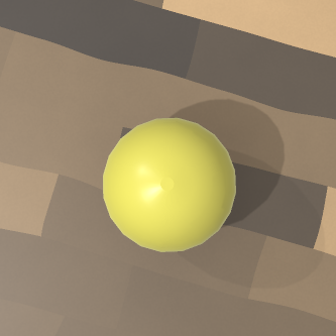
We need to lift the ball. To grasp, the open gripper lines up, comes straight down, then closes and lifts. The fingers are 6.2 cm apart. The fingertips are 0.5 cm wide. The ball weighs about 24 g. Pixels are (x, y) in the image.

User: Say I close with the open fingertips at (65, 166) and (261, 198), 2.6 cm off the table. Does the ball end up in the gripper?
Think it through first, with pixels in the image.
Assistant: Way in: clear.
The fingers overlap it by 1.6 cm from their tips.
Width at the pads: 4.0 cm
Once gripped, the pads press on it about 10° from head-on.
Weight: about 24 g
Center of mass: (169, 184), 0.0 cm horizontally from the middle of where it's gripped
The pads can hold that.
Answer: Yes.
